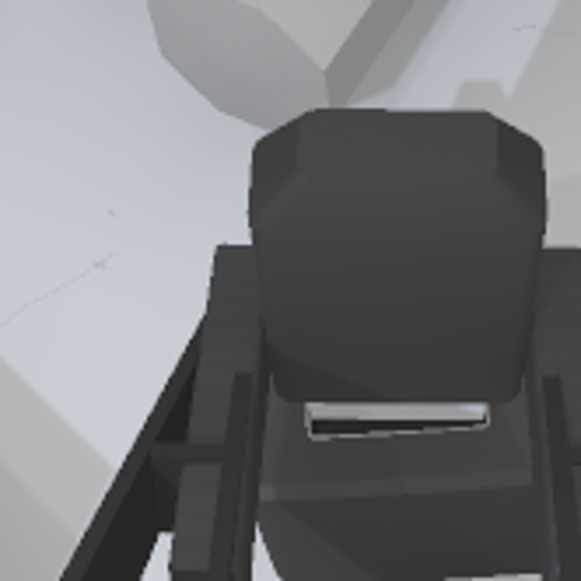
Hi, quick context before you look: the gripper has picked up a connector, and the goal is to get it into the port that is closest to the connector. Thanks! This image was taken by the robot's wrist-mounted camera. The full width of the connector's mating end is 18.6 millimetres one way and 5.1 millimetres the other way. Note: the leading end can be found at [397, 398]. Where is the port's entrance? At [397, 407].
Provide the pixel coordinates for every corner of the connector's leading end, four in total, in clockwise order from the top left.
[312, 377], [482, 377], [483, 420], [311, 419]

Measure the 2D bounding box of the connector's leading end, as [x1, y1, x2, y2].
[311, 377, 483, 420]

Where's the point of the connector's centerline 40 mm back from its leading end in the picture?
[397, 197]

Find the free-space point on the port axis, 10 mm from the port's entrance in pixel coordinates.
[392, 366]

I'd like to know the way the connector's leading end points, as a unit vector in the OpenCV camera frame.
[0.01, 0.63, 0.78]

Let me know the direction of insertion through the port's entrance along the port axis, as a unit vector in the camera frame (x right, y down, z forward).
[0.06, 0.63, 0.78]

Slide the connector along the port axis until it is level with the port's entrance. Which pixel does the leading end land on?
[398, 407]

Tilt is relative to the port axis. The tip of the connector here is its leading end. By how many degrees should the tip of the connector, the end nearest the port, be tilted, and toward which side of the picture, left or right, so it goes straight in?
3° to the right

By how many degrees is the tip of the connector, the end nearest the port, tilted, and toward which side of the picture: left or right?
3° to the left

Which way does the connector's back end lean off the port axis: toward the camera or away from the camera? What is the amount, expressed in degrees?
Toward, 1 deg

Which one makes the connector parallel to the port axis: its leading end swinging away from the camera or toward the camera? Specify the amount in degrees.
Toward, 1 deg
